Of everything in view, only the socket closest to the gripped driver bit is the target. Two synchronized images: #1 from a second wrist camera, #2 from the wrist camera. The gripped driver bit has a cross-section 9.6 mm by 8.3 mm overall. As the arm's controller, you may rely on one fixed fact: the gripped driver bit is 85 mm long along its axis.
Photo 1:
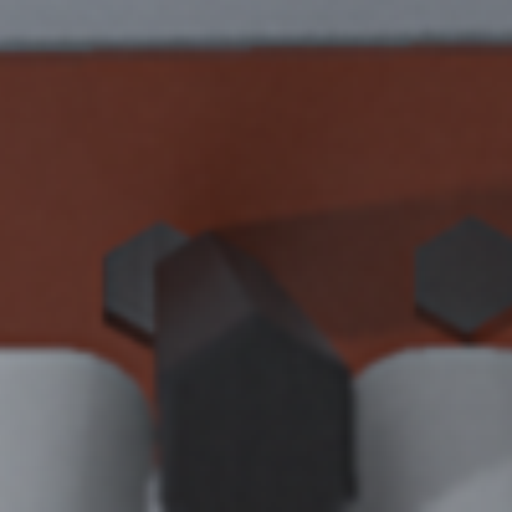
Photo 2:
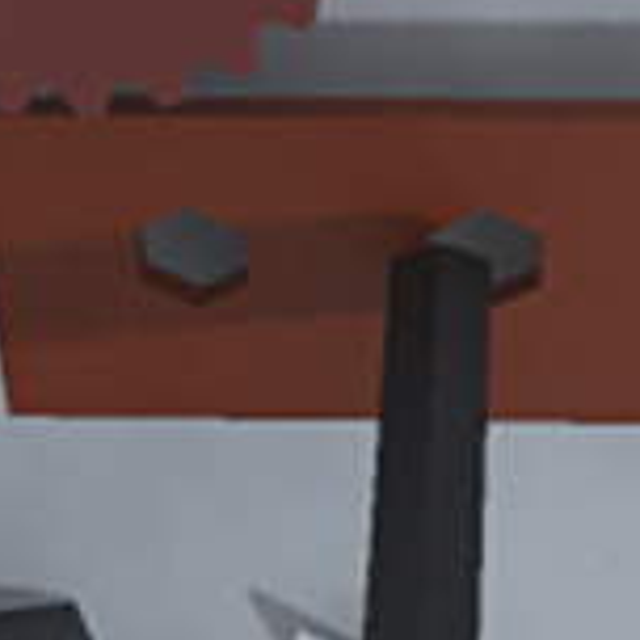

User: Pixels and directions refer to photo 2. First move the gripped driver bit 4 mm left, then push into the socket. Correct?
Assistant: No. That move goes the wrong way. Tilt the gripped driver bit's tail end 19 deg toward the camera, pivoting on its tip. Move the gripped driver bit 4 mm right. Then guide it straight in.
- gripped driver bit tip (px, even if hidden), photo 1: (207, 295)
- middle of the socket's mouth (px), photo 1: (160, 288)
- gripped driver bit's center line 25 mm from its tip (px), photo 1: (216, 322)
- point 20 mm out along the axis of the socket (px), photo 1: (153, 409)
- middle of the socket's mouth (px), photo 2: (486, 261)
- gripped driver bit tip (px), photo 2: (441, 271)
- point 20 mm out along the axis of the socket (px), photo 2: (487, 419)
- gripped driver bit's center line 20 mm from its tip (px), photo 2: (430, 487)
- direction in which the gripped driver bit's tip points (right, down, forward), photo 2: [0.05, -0.80, 0.60]
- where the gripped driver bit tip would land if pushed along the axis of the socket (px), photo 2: (441, 260)
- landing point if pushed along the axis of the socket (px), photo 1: (207, 287)
